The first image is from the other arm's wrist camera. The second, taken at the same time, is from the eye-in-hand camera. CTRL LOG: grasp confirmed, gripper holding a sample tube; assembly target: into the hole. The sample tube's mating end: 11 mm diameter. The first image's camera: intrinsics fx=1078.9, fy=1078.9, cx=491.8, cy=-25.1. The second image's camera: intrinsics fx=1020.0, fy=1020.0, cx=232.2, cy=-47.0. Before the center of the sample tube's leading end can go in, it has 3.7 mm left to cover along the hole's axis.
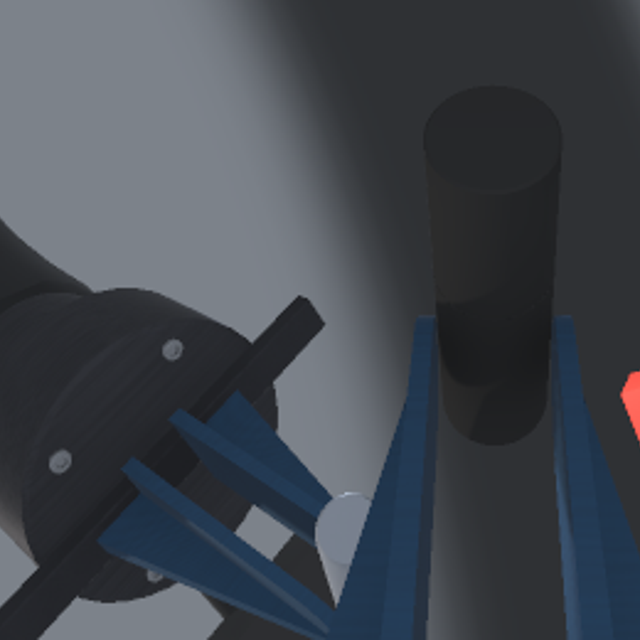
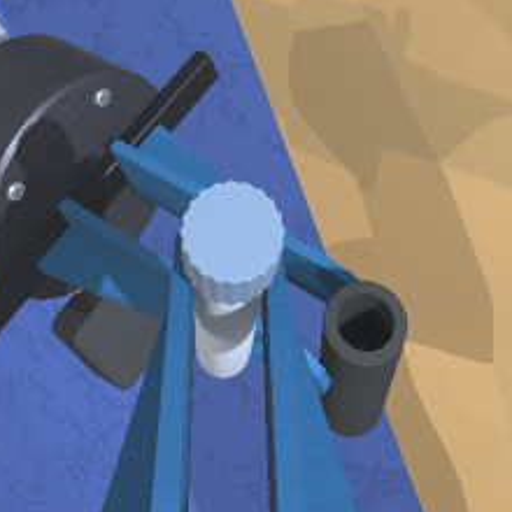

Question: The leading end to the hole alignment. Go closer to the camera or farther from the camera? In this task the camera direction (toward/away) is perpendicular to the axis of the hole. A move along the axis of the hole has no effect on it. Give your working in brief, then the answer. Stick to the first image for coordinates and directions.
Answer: The first image: leading end at (349, 528), hole at (494, 394)
The second image: leading end at (223, 349), hole at (365, 321)
Let g be the gap along the axis, d the offset away from the first image's camera, and s the offset to the right in the first image
s ≈ -25.5 mm
In the first image it looks 19.3 mm out along the axis: 0.45 g - 0.88 d - 0.13 s = 19.3
In the second image it looks -26.6 mm across the axis (right is positive): 0.87 d + 0.49 s = -26.6
Solving: g = 3.8 mm, d = -16.2 mm
Answer: Farther

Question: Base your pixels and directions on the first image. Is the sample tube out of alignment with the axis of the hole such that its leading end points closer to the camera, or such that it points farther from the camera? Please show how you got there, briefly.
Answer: Leading end at (349, 528)
10 mm back along its center line: (353, 545)
If it were straight, that would be at (355, 553)
The difference has a component of 7.3 px farther from the camera
At about 6.47 px/mm, that's 7.3 / 6.47 = 1.1 mm
Its back end leans asin(1.1 / 10) = 6° that way, so its leading end points closer to the camera
Answer: Closer

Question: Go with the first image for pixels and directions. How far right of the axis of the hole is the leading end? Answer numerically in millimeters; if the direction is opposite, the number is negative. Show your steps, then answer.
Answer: Leading end at (349, 528), hole at (494, 394)
Gap along the axis ≈ 3.7 mm
Pushed straight in, it lands at (347, 518)
Its miss has a component of 159.8 px left
Scale that way ≈ 6.27 px/mm
Offset = 159.8 / 6.27 = 25.5 mm
Answer: -25.5
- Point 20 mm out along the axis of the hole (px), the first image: (495, 448)
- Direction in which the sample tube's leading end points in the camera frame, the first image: [0.03, -0.67, -0.75]
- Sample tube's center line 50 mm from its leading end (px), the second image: (227, 292)
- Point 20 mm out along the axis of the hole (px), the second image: (372, 290)
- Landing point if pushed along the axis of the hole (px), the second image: (224, 354)

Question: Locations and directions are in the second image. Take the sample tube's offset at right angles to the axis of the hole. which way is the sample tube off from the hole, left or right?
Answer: left

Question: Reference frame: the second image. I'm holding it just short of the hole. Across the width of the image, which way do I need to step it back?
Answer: To the right.

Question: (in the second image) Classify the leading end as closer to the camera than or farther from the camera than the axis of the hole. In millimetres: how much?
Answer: Closer, 8.3 mm

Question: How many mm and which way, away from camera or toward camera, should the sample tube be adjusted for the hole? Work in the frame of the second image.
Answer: 8.3 mm away from the camera.
